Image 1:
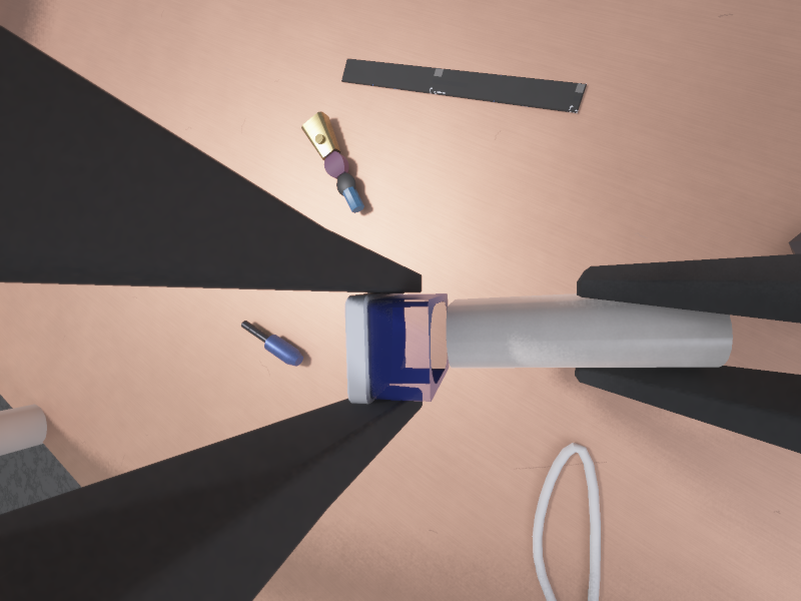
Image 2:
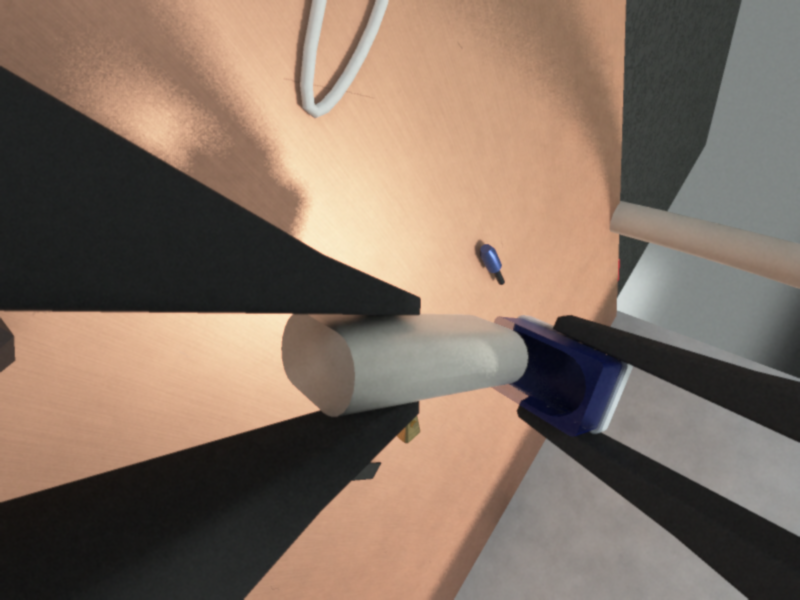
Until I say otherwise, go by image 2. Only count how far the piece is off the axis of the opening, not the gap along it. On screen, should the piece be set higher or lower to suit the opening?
lower

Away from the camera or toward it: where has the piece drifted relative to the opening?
Away from it

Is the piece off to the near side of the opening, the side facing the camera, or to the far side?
far

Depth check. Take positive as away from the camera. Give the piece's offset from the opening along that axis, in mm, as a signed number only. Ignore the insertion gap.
+20

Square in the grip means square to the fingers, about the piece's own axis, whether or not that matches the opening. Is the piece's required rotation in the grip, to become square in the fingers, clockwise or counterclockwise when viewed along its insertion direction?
Counterclockwise

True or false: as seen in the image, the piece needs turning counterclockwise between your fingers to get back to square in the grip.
True

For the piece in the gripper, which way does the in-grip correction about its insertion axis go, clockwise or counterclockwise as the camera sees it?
counterclockwise

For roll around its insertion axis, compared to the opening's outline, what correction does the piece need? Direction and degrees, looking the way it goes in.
Clockwise 3.5°

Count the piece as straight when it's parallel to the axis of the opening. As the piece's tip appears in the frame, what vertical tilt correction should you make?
Tip tilted down

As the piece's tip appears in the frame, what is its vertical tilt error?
Tip tilted up
